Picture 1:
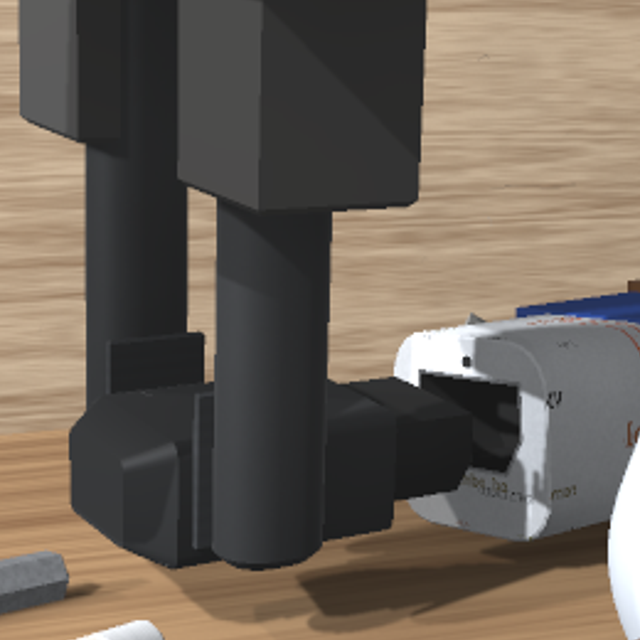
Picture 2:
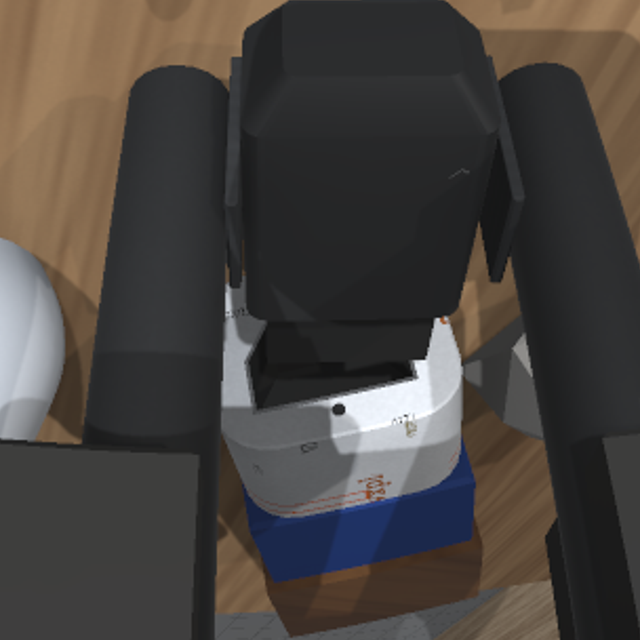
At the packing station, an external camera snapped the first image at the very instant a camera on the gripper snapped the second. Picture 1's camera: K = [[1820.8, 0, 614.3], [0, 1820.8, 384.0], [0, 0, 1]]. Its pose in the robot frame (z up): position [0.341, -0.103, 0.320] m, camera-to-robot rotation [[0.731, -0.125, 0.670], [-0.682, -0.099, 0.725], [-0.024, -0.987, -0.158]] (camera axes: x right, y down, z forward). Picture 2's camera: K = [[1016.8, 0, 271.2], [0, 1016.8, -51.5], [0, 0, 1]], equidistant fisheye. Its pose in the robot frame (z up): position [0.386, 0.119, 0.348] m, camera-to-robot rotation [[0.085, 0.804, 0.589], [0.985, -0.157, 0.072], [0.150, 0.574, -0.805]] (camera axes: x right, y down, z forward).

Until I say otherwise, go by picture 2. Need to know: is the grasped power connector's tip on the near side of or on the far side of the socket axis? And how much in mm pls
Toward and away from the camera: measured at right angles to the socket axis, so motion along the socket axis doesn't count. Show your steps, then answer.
Picture 2: tip at x=344, y=323, socket at x=326, y=354
Picture 1: tip at x=432, y=435, socket at x=469, y=423
Let g be the gap along the axis, d the offset away from picture 2's camera, and s the offset to the right in picture 2
s ≈ 3.5 mm
In picture 2 it looks 4.0 mm out along the axis: 0.51 g + 0.86 d - 0.02 s = 4.0
In picture 1 it looks 6.3 mm out along the axis: 0.76 g + 0.18 d + 0.63 s = 6.3
Solving: g = 5.0 mm, d = 1.8 mm
So: 1.8 mm to the far side

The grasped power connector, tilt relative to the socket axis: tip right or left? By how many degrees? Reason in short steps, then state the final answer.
Tip at x=344, y=323
50 mm back along its center line: x=366, y=82
If it were straight, that would be at x=305, y=91
The difference has a component of 61.9 px right
At about 8.77 px/mm, that's 61.9 / 8.77 = 7.1 mm
Its rear end leans asin(7.1 / 50) = 8° that way, so its tip points left
So: 8 degrees left

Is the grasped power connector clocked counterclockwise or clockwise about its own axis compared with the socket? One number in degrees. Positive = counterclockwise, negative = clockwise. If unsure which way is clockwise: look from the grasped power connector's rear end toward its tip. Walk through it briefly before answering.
Across its tip, its midline runs from x=267, y=324 to x=421, y=321
Matched to the socket, that would run from x=267, y=334 to x=419, y=312
So it's rolled about 9° clockwise
So: -9

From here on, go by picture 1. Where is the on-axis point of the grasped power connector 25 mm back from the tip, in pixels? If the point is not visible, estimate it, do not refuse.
x=295, y=456

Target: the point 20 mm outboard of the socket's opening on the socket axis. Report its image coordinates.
x=373, y=441

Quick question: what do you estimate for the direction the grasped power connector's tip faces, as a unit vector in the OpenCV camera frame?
[0.79, -0.11, 0.61]

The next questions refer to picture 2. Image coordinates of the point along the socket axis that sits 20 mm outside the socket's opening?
x=311, y=282

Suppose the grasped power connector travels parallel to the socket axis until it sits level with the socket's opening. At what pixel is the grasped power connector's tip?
x=347, y=340

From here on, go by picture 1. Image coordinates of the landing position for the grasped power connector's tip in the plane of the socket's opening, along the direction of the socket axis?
x=455, y=430
